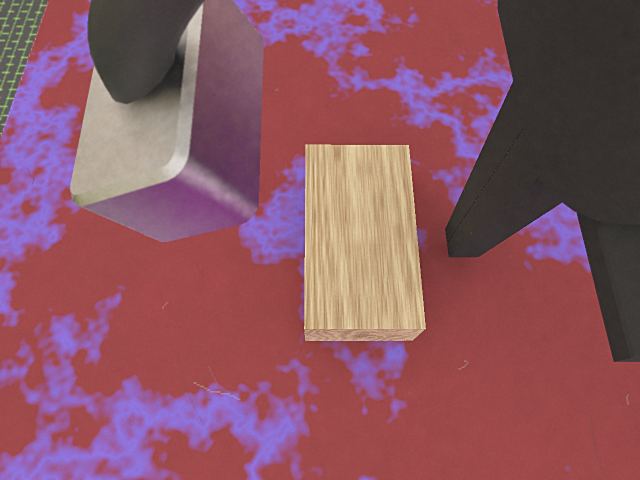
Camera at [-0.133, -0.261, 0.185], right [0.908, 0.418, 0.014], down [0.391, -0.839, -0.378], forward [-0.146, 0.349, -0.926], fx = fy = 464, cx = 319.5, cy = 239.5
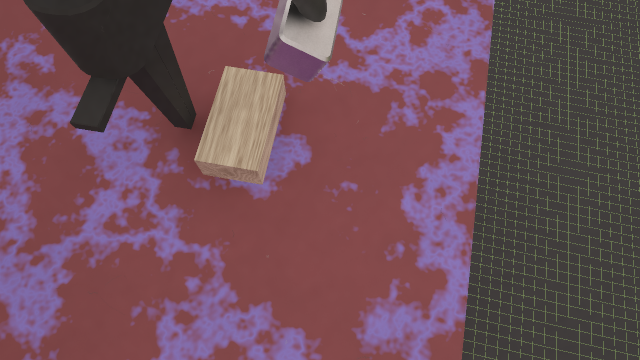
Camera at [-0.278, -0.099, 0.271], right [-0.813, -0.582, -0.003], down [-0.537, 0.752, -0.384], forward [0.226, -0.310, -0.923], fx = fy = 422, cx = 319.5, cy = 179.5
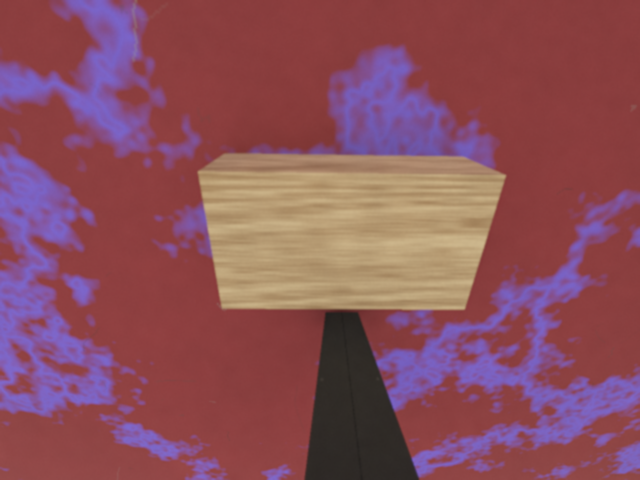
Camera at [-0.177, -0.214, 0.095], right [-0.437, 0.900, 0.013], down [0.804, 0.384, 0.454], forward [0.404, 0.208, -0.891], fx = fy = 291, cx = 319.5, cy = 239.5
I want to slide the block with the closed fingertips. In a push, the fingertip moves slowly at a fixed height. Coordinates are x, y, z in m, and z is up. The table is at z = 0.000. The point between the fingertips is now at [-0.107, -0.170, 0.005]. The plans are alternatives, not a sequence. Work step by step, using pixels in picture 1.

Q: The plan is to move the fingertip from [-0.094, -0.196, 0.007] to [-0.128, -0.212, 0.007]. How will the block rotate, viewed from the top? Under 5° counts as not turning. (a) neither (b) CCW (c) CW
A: Center of mass: [358, 241]
Path: [472, 310] to [376, 311]
Looking along the push, its line passes 0.028 m left of the center of mass.
Pushing on the left turns it clockwise.
Answer: c

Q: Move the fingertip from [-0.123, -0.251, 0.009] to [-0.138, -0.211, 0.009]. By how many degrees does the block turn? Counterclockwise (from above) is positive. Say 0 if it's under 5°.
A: Center of mass: [358, 241]
Path: [349, 412] to [354, 296]
The line of the push goes through the center of mass.
That leaves almost no lever to turn it.
Answer: 0

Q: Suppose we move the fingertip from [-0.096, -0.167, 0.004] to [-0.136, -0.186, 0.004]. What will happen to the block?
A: Center of mass: [358, 241]
Path: [487, 249] to [382, 249]
Looking along the push, its line passes 0.001 m left of the center of mass.
That leaves almost no lever to turn it.
Answer: It slides along with almost no turn.

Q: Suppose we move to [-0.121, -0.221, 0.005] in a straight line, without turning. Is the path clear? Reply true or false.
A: Path of the gripper's tip: [460, 244] to [384, 343]
Height above the table: 0.005 m to 0.005 m
After 0.025 m, a finger hits the block at [418, 253].
Answer: false

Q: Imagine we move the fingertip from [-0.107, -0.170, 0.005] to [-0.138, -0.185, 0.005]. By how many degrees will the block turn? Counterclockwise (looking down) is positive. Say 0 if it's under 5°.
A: Center of mass: [358, 241]
Path: [460, 244] to [377, 245]
Looking along the push, its line passes 0.001 m right of the center of mass.
That leaves almost no lever to turn it.
Answer: 0

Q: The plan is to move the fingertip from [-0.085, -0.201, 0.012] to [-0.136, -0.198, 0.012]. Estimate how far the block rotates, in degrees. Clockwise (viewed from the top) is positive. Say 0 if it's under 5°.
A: Center of mass: [358, 241]
Path: [495, 329] to [371, 268]
Looking along the push, its line passes 0.008 m left of the center of mass.
Pushing on the left turns it clockwise.
Answer: 12
